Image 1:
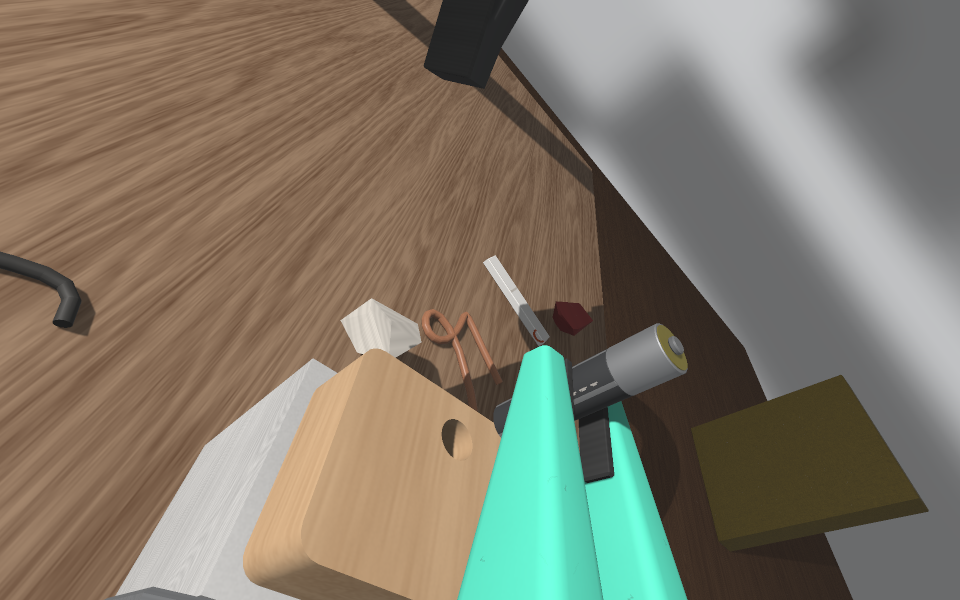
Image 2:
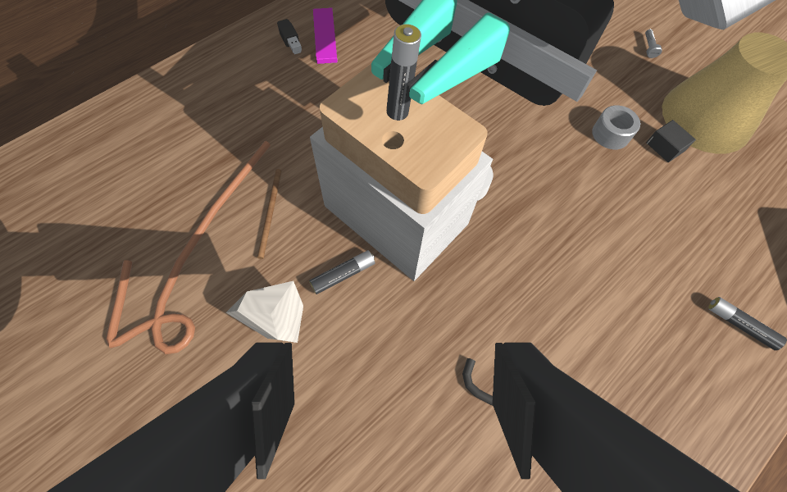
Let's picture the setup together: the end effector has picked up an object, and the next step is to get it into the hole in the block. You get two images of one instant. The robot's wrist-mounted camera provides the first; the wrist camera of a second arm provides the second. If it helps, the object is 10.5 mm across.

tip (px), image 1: (507, 424)
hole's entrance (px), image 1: (457, 439)
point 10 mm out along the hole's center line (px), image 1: (484, 426)
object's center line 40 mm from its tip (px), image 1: (653, 355)
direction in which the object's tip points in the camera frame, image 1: [-0.67, 0.49, 0.56]
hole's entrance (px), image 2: (392, 140)
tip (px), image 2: (397, 112)
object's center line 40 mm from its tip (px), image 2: (406, 41)
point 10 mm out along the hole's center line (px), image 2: (393, 127)
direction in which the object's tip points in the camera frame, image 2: [-0.08, 0.42, 0.91]
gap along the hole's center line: 18 mm
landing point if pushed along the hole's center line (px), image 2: (396, 137)
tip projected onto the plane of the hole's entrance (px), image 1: (456, 448)
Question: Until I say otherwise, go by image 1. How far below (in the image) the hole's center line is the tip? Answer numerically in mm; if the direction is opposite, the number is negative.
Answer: 2
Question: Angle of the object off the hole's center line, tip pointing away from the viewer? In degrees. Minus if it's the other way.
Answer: 3
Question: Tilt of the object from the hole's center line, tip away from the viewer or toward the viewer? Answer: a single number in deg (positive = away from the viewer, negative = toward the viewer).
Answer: 3
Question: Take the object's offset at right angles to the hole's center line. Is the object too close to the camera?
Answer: Yes.
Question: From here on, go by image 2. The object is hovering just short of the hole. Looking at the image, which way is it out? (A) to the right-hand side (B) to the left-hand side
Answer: A
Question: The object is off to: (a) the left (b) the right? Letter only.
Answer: b
